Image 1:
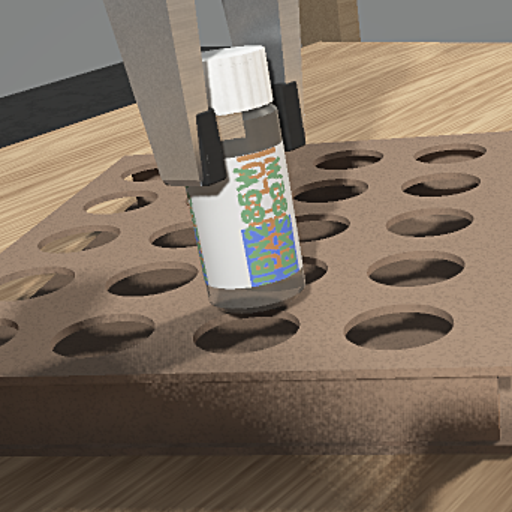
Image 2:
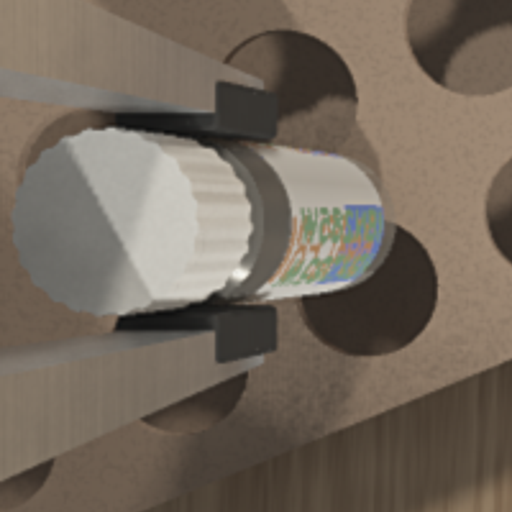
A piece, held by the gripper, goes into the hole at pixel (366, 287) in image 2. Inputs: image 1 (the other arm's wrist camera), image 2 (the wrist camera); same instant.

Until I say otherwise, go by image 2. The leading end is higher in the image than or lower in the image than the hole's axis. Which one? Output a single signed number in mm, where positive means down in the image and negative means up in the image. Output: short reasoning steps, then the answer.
Leading end at (332, 222), hole at (366, 287)
Gap along the axis ≈ 2.8 mm
Pushed straight in, it lands at (338, 221)
Its miss has a component of 69.8 px up in the image
Scale that way ≈ 5.34 px/mm
Offset = 69.8 / 5.34 = 13.1 mm
So: -13.1
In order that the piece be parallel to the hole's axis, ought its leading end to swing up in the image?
yes
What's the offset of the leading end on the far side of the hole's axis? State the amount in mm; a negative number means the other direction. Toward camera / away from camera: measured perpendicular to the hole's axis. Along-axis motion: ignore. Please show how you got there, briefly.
Image 2: leading end at (332, 222), hole at (366, 287)
Image 1: leading end at (258, 298), hole at (246, 330)
Let g be the gap along the axis, d the offset away from image 2's camera, and s the offset downward in image 2
s ≈ -13.1 mm
In image 2 it looks 2.7 mm out along the axis: 0.36 g + 0.93 d + 0.08 s = 2.7
In image 1 it looks 7.5 mm out along the axis: 0.92 g + 0.21 d - 0.33 s = 7.5
Solving: g = 2.8 mm, d = 3.0 mm
So: 3.0
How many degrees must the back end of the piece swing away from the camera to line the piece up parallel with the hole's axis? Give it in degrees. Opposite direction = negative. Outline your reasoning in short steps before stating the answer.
Leading end at (332, 222)
50 mm back along its center line: (155, 222)
If it were straight, that would be at (177, 234)
The difference has a component of 20.1 px away from the camera
At about 7.59 px/mm, that's 20.1 / 7.59 = 2.6 mm
Its back end leans asin(2.6 / 50) = 3° that way, so its leading end points towards the camera
So: -3
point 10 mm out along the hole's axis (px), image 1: (240, 292)
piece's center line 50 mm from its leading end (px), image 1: (221, 97)
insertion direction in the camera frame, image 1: [0.10, 0.88, 0.47]
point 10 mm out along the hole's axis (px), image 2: (344, 293)
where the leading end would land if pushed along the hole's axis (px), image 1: (260, 308)
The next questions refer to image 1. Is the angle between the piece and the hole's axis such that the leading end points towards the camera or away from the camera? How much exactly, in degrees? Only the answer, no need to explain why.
towards, 4°
